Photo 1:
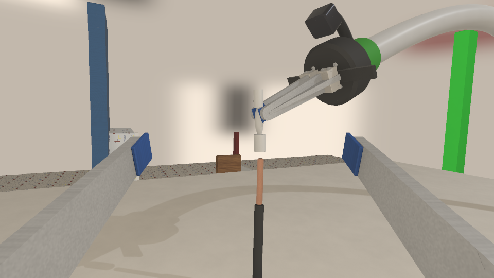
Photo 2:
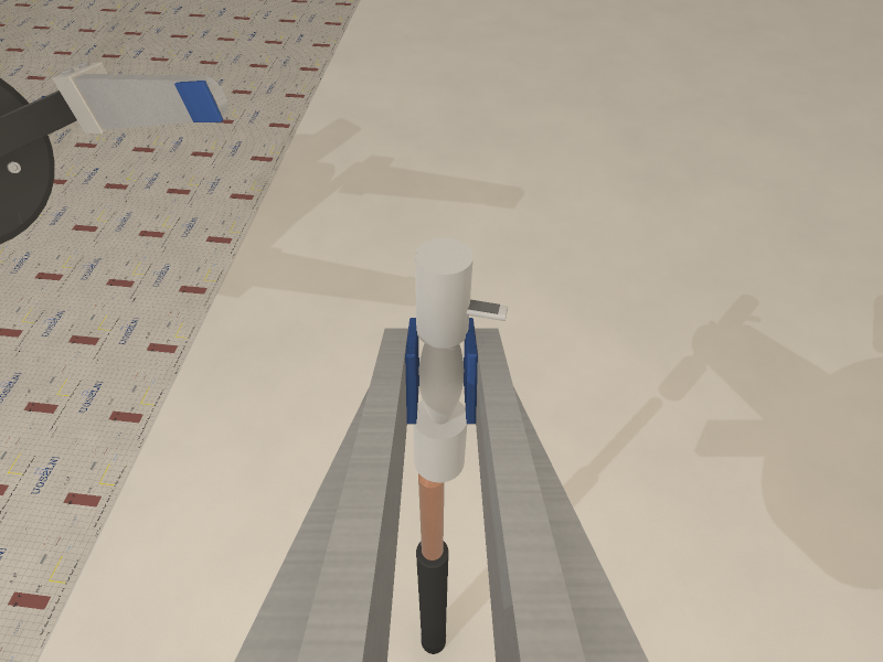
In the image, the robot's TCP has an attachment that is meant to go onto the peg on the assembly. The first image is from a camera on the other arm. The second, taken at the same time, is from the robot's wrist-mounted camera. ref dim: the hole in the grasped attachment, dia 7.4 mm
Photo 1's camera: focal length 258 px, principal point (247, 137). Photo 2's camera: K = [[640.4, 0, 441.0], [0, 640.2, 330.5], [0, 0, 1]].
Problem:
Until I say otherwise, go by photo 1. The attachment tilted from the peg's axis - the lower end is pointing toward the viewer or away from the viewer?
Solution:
away
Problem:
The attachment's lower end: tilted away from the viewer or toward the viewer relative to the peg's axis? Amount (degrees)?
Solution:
away, 2 deg
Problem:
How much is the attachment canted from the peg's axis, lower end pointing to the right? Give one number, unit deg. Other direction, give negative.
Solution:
3
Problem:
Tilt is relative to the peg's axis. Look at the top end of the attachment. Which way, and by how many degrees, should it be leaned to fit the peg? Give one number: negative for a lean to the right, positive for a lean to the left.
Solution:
-3°
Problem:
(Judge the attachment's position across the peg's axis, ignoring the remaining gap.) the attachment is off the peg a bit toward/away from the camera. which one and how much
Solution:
away, 1.8 mm
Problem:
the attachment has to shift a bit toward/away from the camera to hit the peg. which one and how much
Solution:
toward, 1.8 mm
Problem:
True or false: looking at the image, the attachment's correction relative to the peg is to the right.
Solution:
True
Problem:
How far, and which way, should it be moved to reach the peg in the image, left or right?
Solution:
1.0 mm right
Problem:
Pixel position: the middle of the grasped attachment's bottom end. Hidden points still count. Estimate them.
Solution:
(259, 151)
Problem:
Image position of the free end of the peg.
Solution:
(260, 158)
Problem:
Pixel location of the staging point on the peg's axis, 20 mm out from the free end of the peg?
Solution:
(261, 139)
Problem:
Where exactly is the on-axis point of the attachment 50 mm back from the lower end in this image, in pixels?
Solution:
(258, 104)
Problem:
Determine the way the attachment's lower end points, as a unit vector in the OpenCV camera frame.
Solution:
[0.03, 0.99, 0.12]
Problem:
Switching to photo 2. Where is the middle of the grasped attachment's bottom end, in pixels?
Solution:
(439, 461)
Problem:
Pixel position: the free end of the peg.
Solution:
(431, 473)
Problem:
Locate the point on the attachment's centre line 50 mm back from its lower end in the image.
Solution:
(442, 317)
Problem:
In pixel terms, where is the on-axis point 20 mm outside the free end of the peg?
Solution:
(430, 432)
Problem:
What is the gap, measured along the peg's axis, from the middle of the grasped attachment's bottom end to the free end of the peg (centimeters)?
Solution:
0.70 cm
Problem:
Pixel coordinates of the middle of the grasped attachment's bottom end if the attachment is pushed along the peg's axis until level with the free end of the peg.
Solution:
(439, 474)
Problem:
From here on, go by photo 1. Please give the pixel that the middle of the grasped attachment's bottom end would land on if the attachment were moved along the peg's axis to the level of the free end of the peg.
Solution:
(259, 157)
